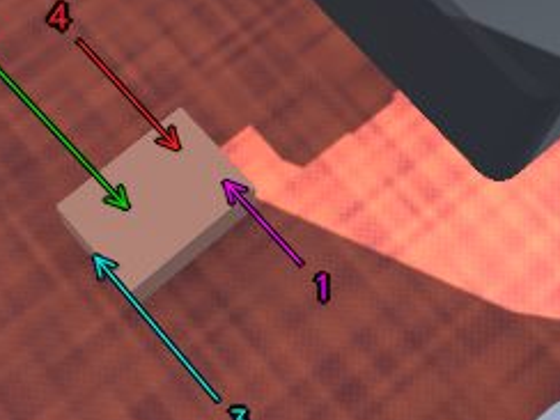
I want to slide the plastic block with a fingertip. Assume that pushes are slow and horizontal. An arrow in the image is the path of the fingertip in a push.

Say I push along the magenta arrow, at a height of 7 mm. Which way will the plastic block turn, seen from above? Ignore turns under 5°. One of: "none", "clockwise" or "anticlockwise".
anticlockwise
